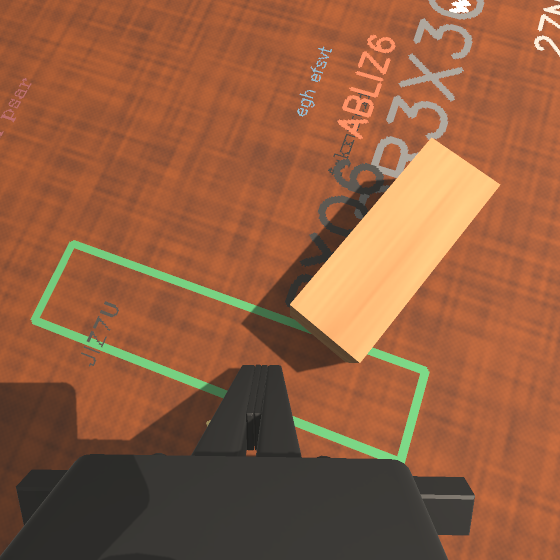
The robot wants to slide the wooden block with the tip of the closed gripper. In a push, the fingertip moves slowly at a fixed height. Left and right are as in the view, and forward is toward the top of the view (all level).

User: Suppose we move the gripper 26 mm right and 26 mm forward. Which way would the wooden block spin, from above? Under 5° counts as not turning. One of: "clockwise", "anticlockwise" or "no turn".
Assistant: no turn
